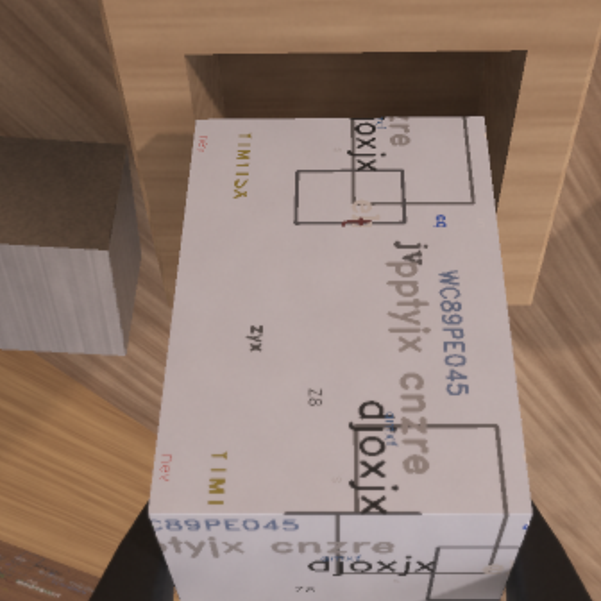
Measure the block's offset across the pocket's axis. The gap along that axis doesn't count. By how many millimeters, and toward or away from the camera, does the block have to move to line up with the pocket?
2 mm toward the camera.

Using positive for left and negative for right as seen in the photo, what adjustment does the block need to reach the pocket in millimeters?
-2 mm
